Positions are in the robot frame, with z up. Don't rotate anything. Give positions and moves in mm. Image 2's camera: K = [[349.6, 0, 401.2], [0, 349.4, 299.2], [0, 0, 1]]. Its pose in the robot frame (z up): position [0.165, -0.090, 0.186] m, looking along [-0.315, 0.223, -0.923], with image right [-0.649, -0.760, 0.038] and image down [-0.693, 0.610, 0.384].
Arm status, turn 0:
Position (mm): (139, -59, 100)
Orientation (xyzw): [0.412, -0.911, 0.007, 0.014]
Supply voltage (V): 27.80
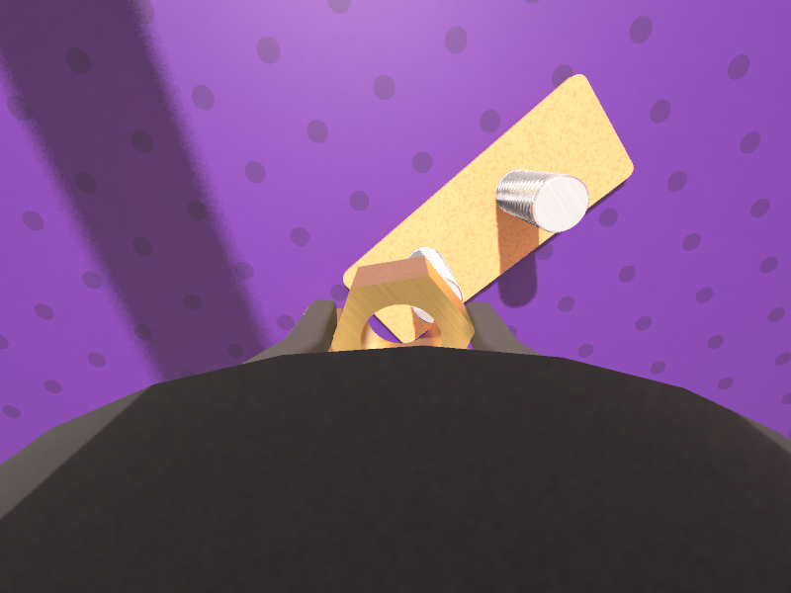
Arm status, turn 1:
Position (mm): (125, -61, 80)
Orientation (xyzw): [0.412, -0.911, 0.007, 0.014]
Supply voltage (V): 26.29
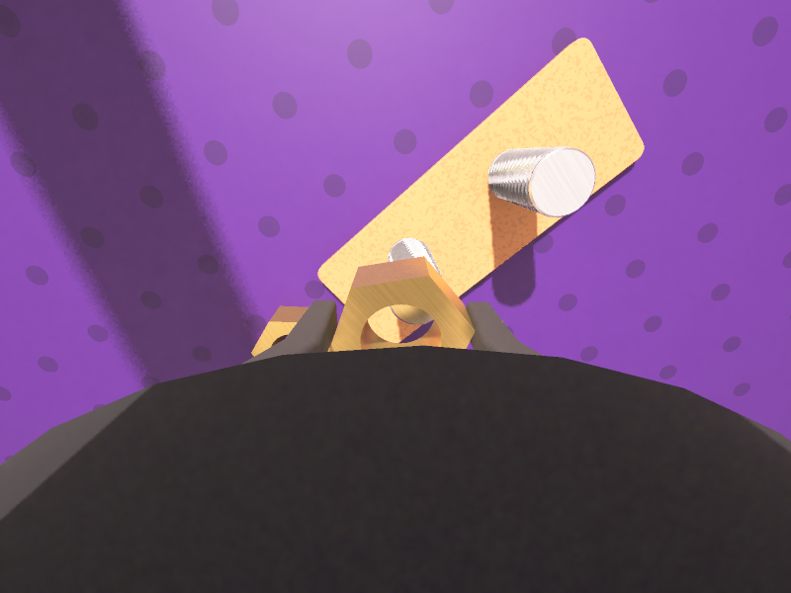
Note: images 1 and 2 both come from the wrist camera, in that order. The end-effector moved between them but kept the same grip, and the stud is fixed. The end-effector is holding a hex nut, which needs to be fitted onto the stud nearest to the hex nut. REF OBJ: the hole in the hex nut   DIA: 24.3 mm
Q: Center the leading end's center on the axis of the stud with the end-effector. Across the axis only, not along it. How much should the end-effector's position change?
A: (-4, -6, 0)
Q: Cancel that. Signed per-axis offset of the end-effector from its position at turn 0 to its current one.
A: (-14, -2, -20)
